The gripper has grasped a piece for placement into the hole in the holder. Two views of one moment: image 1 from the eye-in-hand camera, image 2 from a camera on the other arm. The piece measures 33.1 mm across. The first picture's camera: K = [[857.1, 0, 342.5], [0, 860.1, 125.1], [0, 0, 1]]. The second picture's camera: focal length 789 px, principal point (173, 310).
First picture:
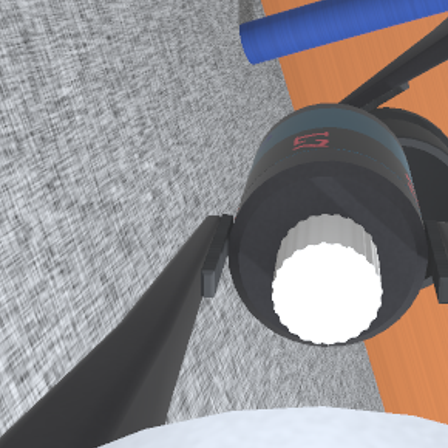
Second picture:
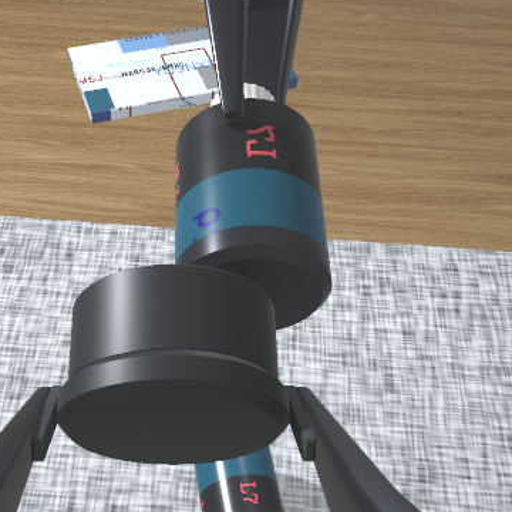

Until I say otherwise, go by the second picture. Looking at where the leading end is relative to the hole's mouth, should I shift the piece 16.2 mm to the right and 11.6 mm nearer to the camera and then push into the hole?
No. That move goes the wrong way. Tilt the piece's tail end 4.1° nearer to the camera, pivoting on its leading end. Move the piece 16.2 mm to the left and 11.6 mm nearer to the camera. Then guide it straight in.
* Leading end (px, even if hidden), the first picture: (330, 176)
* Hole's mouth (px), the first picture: (393, 218)
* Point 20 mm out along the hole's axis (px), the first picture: (406, 251)
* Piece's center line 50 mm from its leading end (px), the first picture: (327, 277)
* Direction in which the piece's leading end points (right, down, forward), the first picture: [0.00, -0.26, 0.97]
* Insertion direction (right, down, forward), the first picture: [-0.07, -0.24, 0.97]
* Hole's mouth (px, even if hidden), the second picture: (173, 314)
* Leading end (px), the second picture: (253, 298)
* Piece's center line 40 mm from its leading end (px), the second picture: (245, 156)
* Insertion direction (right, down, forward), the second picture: [0.00, 0.88, -0.47]
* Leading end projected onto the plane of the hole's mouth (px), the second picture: (255, 338)
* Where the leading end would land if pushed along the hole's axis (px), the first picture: (327, 164)
